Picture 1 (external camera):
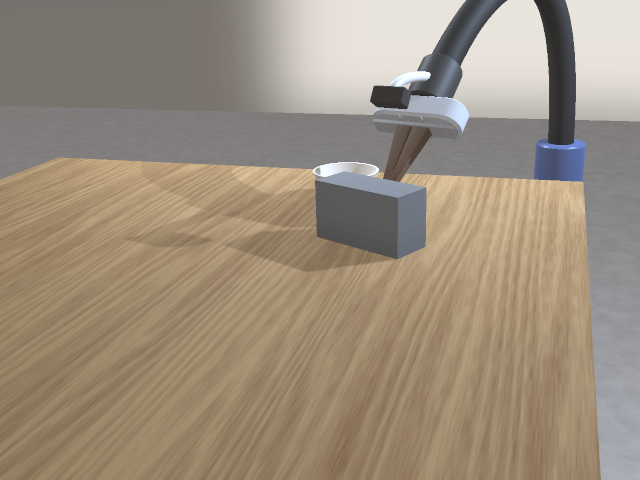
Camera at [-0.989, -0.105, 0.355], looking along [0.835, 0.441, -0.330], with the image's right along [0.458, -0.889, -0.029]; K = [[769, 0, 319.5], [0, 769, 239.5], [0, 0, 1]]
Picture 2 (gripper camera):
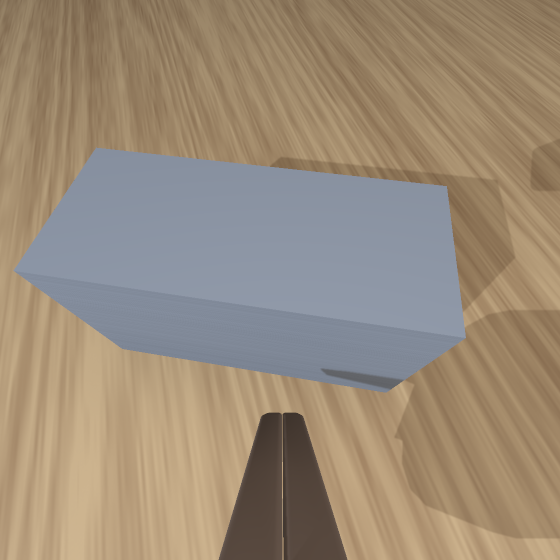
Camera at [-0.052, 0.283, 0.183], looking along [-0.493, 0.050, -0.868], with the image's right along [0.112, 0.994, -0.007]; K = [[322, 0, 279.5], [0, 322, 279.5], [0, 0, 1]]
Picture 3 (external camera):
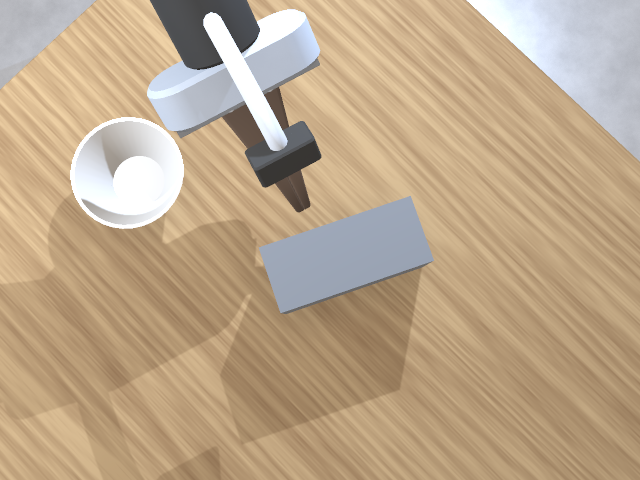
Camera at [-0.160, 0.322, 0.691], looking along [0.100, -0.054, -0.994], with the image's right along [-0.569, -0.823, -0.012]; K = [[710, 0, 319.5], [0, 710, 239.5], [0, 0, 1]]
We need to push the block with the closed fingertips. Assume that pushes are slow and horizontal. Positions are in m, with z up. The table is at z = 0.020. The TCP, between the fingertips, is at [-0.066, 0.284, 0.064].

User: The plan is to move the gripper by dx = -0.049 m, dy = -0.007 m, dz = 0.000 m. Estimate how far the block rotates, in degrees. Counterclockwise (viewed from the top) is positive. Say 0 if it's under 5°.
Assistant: 0
